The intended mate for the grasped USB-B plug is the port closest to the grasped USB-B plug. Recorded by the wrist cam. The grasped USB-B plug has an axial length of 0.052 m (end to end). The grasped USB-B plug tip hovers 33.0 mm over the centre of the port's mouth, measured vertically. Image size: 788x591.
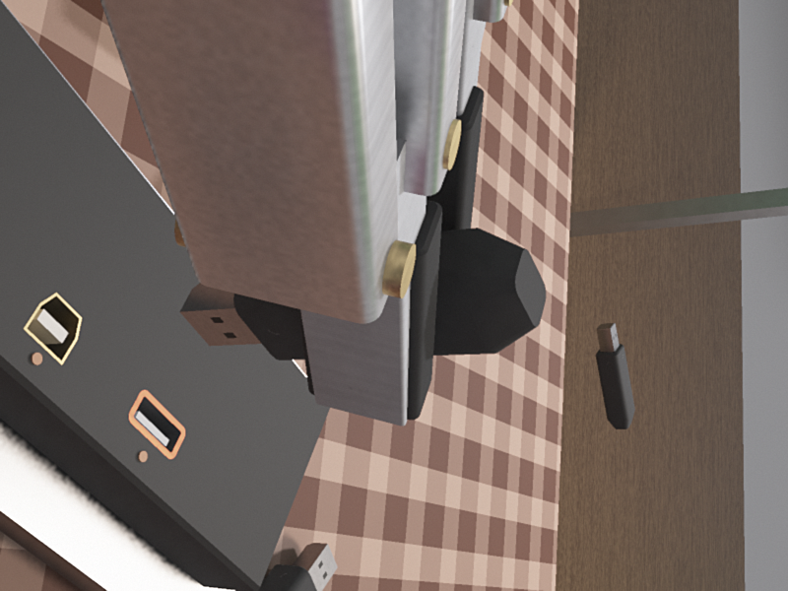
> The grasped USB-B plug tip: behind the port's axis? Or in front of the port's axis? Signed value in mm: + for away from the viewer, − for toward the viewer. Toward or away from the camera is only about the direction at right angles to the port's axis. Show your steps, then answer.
Leading end at (203, 310), port at (56, 326)
Gap along the axis ≈ 33.0 mm
Pushed straight in, it lands at (52, 321)
Its miss has a component of 3.6 px toward the viewer
Scale that way ≈ 4.85 px/mm
Offset = 3.6 / 4.85 = 0.7 mm
Final answer: -0.7

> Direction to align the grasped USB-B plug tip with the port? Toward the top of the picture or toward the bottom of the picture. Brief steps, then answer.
Leading end at (203, 310), port at (56, 326)
Gap along the axis ≈ 33.0 mm
Pushed straight in, it lands at (52, 321)
Its miss has a component of 4.5 px toward the top of the picture
Scale that way ≈ 6.01 px/mm
Offset = 4.5 / 6.01 = 0.7 mm
Final answer: Down

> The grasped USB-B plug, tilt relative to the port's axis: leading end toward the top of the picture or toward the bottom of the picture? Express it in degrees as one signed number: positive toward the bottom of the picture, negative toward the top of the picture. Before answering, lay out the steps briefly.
Leading end at (203, 310)
50 mm back along its center line: (514, 289)
If it were straight, that would be at (513, 286)
The difference has a component of 3.0 px toward the bottom of the picture
At about 8.14 px/mm, that's 3.0 / 8.14 = 0.4 mm
Its rear end leans asin(0.4 / 50) = 0° that way
Final answer: 0

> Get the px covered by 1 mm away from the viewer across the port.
4.8
